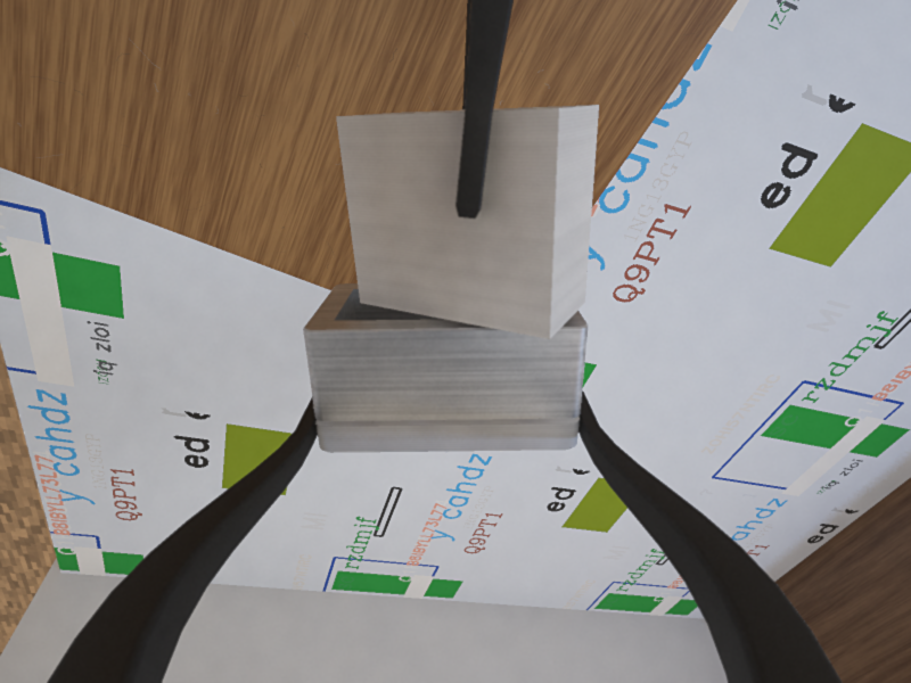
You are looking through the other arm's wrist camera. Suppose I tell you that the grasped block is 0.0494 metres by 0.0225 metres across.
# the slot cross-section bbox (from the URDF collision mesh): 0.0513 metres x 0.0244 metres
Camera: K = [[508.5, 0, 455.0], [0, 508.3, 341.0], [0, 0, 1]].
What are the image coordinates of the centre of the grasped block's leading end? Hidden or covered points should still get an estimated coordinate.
(469, 303)
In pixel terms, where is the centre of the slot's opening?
(446, 302)
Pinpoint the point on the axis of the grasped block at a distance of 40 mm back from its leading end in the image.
(463, 122)
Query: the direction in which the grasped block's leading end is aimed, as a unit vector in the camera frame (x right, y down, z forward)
[0.04, 0.90, 0.42]
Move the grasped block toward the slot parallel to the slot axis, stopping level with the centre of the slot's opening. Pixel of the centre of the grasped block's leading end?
(469, 308)
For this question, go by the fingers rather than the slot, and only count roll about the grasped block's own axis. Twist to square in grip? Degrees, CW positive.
-31°
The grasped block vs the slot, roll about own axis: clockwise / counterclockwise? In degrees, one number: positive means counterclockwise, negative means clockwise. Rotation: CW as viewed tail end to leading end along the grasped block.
-31
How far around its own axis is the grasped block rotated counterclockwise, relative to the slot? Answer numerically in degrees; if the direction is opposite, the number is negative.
-31
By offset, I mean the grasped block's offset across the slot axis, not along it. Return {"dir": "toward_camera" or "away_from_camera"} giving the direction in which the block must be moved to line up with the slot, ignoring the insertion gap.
{"dir": "away_from_camera"}
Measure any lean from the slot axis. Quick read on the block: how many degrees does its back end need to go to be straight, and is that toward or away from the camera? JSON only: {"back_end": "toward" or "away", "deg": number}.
{"back_end": "away", "deg": 2}
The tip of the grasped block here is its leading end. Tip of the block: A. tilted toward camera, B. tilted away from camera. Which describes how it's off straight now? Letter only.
B
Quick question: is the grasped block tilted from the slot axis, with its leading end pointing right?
Yes
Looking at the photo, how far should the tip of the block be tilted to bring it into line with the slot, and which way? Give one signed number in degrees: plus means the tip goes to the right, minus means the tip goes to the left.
-2°
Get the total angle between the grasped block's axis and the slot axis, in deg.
3 degrees
